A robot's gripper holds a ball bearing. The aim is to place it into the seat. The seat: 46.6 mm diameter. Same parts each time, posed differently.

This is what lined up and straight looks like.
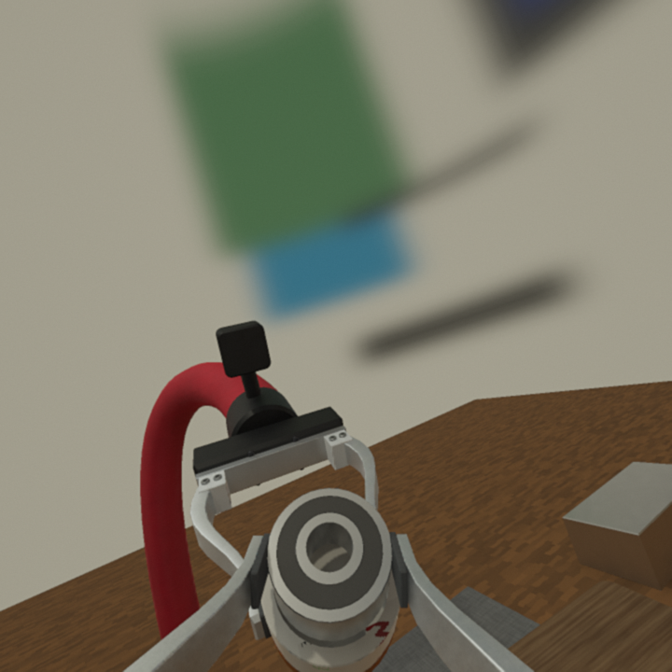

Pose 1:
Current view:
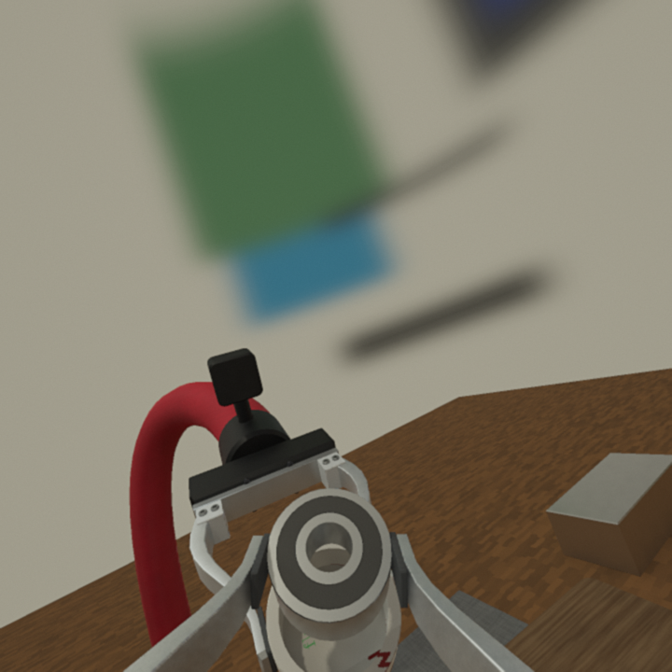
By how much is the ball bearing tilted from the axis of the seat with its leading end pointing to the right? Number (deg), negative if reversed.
1
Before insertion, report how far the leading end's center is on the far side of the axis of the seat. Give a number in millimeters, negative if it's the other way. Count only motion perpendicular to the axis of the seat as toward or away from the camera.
5
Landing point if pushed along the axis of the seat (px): x=332, y=593

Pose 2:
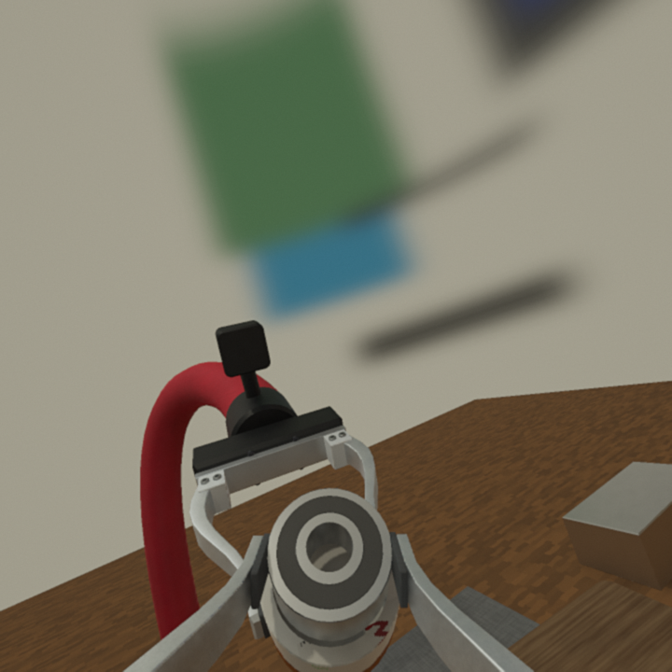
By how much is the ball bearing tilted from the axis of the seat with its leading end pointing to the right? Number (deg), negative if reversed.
0
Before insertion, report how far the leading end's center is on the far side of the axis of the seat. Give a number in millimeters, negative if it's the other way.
0
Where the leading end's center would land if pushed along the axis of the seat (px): x=330, y=572

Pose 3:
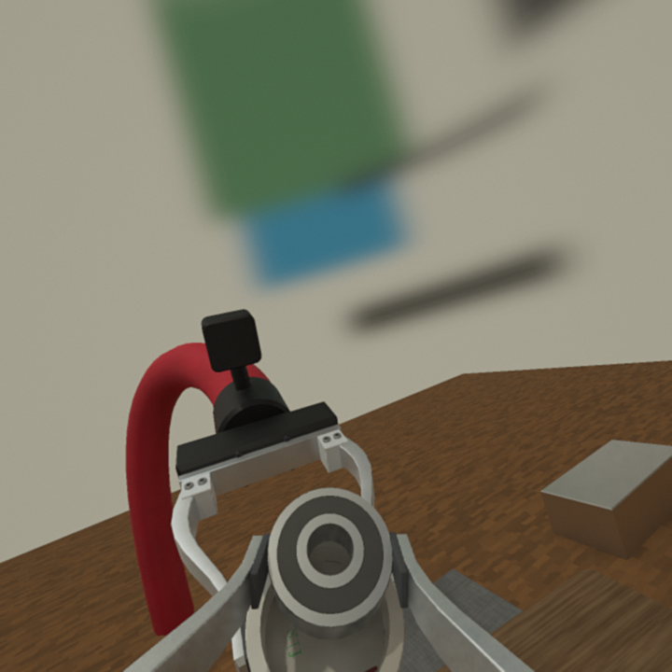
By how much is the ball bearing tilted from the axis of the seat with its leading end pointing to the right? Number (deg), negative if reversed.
0
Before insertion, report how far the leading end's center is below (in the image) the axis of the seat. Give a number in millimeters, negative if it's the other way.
-16
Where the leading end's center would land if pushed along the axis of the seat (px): x=329, y=565

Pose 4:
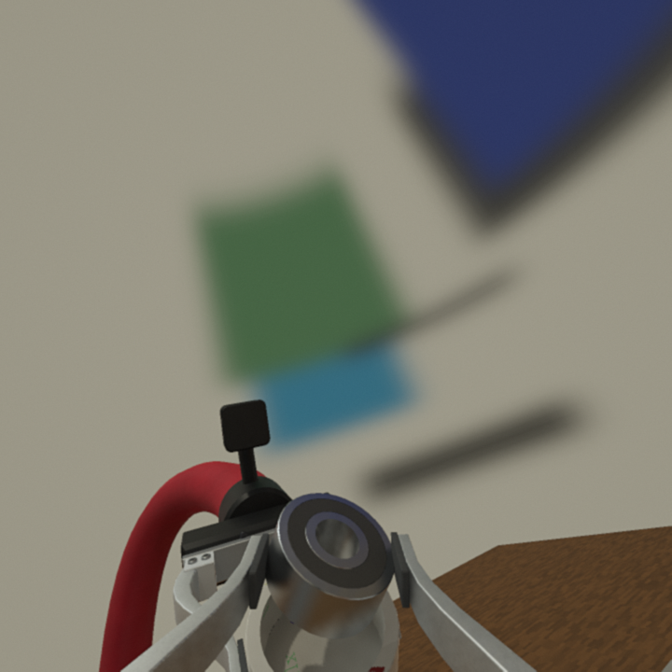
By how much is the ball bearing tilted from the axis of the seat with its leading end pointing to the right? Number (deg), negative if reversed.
-20
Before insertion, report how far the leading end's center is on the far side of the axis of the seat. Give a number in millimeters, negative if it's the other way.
6
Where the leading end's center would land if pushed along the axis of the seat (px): x=323, y=601

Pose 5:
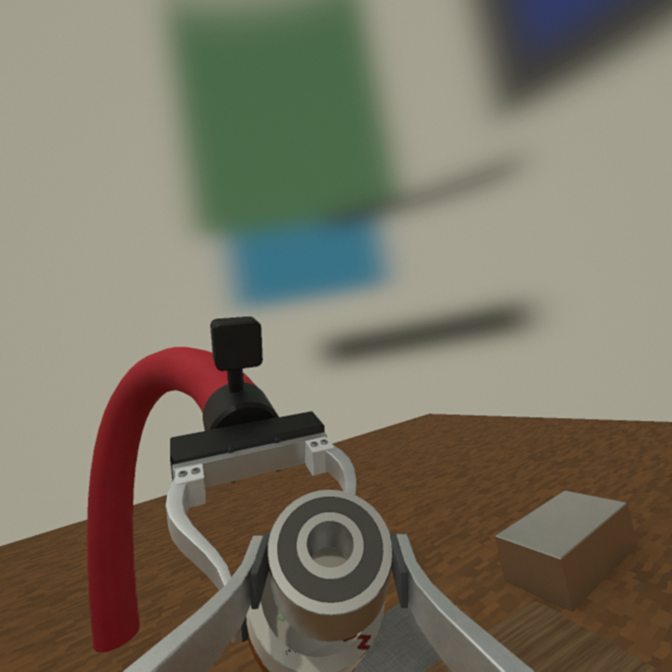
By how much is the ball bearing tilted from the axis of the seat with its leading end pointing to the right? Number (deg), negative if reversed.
9
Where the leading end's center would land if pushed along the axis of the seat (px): x=324, y=583

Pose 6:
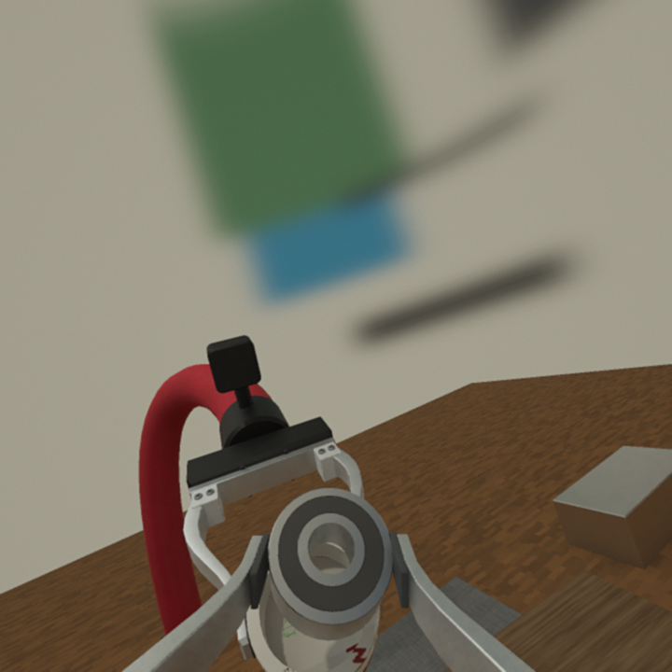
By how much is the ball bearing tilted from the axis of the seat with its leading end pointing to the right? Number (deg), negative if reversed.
-6
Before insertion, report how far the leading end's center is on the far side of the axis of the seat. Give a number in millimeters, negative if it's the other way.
3
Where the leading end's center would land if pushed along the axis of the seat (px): x=329, y=588

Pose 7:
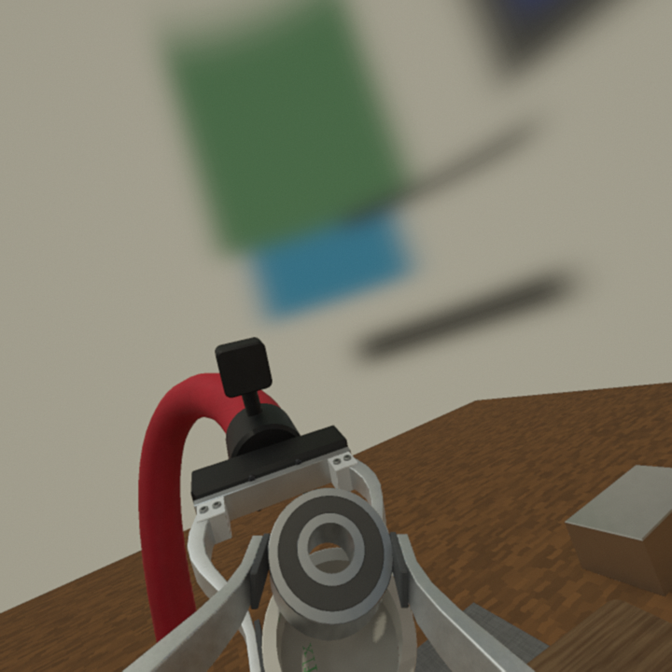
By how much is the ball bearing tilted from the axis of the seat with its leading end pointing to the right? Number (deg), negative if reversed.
-5
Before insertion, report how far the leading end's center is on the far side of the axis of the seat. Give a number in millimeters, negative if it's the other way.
17
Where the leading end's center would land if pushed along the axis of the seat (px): x=328, y=576
